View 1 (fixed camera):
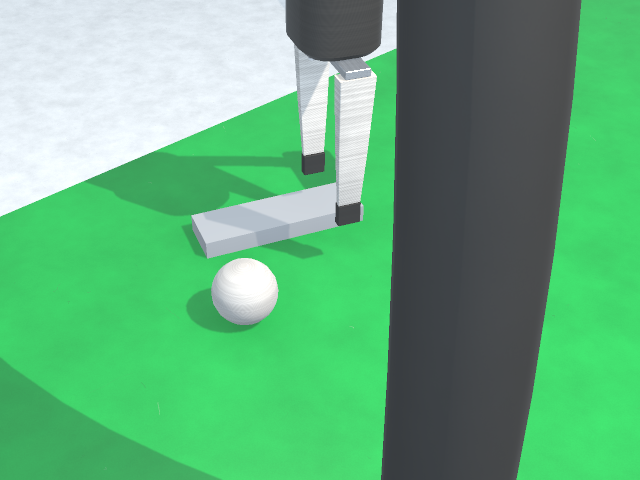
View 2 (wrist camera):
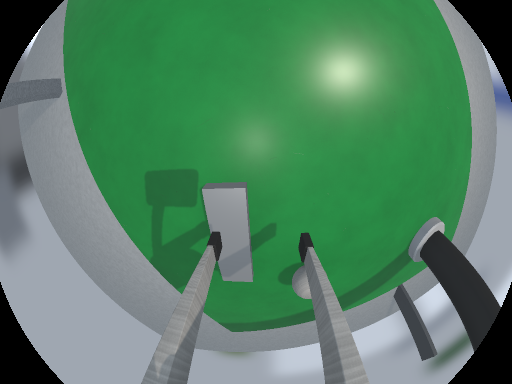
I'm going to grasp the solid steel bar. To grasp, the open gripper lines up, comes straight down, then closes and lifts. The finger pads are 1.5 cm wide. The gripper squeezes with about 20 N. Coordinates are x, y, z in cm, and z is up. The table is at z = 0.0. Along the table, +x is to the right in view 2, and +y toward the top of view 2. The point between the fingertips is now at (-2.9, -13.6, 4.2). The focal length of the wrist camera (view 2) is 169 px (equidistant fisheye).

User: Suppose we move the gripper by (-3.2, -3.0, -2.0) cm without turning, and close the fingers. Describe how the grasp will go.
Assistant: The fingers miss it, and close on air.

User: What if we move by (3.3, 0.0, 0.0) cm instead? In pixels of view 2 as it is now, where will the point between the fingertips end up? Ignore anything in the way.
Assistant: (299, 240)

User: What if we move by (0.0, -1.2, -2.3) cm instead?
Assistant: (260, 234)
